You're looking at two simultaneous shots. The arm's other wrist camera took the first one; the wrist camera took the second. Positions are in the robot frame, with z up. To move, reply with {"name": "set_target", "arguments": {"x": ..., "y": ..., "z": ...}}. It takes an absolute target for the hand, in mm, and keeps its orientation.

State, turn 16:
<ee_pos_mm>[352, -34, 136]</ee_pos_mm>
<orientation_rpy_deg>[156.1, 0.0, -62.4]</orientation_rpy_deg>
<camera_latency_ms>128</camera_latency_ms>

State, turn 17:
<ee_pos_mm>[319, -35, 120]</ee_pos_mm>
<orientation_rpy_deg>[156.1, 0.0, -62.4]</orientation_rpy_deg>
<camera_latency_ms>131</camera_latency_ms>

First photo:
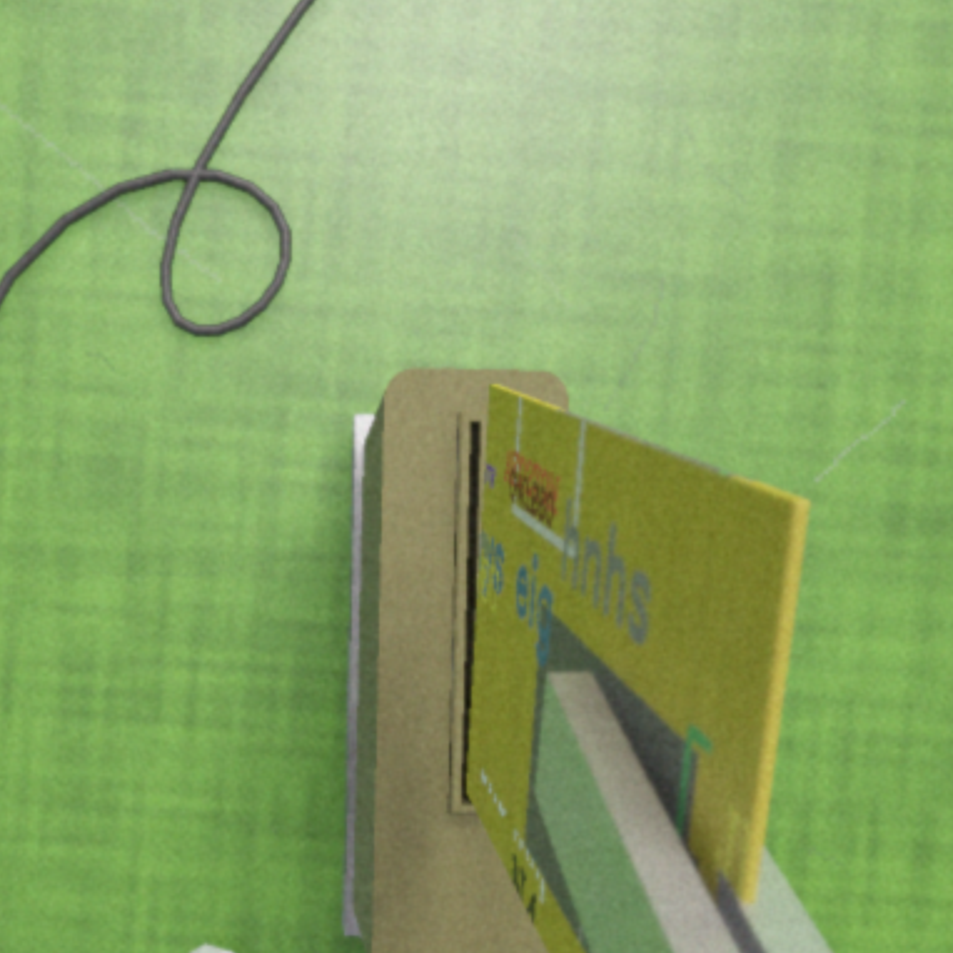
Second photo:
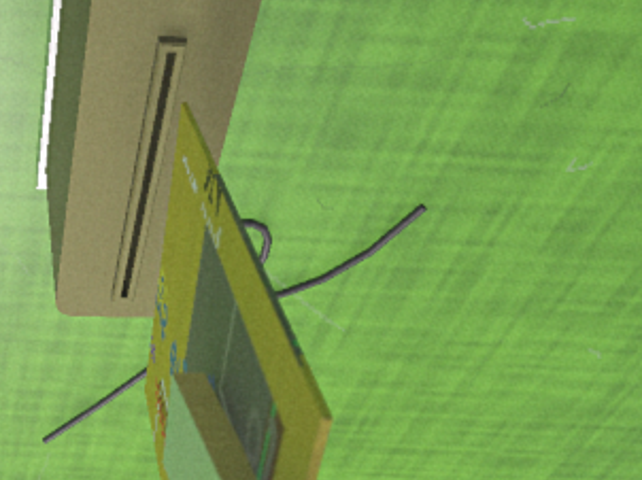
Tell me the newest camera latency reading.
131 ms

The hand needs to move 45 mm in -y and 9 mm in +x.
{"name": "set_target", "arguments": {"x": 328, "y": -80, "z": 120}}
